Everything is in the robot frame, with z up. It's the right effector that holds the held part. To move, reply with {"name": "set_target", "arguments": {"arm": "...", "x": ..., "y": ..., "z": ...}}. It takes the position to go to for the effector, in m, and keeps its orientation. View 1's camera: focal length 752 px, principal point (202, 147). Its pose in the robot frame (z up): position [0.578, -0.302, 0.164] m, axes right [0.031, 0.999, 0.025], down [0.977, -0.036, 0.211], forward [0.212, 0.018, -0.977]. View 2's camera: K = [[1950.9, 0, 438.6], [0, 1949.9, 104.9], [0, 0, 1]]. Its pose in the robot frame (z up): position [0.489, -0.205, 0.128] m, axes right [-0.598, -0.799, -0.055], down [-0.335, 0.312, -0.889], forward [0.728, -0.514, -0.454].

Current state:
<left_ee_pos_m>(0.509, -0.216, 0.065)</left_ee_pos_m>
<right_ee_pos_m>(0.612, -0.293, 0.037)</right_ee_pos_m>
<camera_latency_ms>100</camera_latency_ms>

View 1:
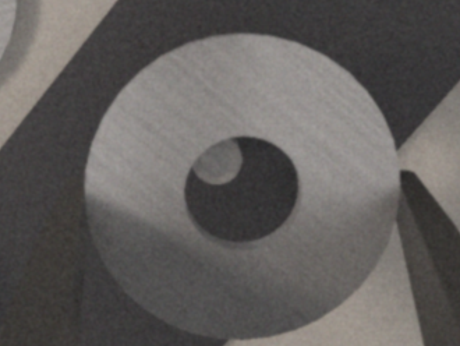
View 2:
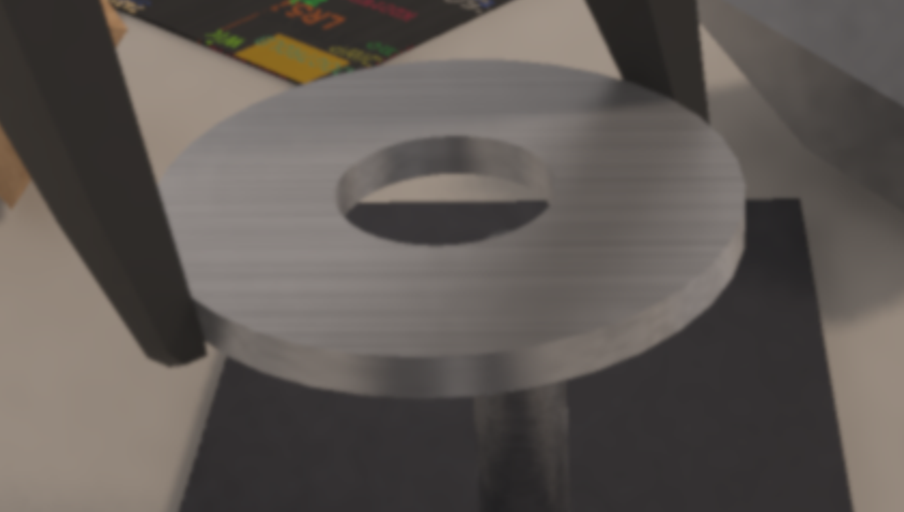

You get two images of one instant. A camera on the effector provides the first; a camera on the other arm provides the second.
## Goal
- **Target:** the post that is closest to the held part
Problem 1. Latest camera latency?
100 ms
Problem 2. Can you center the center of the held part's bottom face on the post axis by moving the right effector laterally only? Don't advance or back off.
{"name": "set_target", "arguments": {"arm": "right", "x": 0.608, "y": -0.297, "z": 0.037}}
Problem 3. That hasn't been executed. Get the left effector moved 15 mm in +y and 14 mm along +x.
{"name": "set_target", "arguments": {"arm": "left", "x": 0.523, "y": -0.201, "z": 0.065}}
